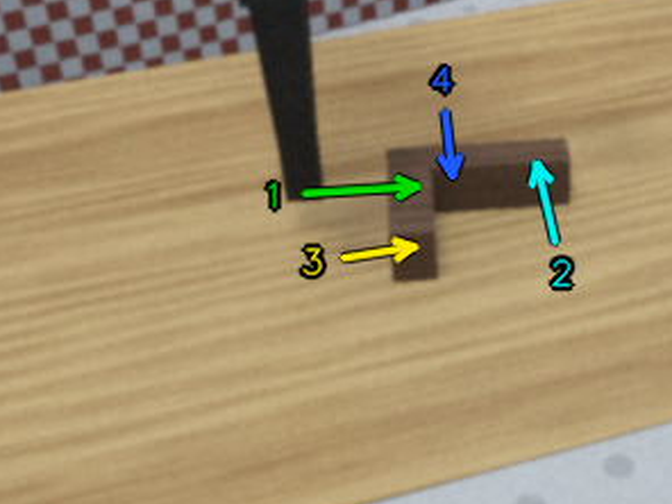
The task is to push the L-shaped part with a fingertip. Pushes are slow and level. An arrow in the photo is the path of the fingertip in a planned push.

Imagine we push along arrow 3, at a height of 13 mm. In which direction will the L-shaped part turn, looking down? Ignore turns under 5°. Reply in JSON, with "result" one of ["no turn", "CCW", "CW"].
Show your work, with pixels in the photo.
The push goes from [343, 258] to [414, 246].
In the photo, it goes mostly right.
The center of mass is at [454, 194]. Projected to the push's height, it's at [454, 189].
The push's line passes below the center of mass.
Pushing right, below the center of mass, turns it counterclockwise.
Answer: {"result": "CCW"}
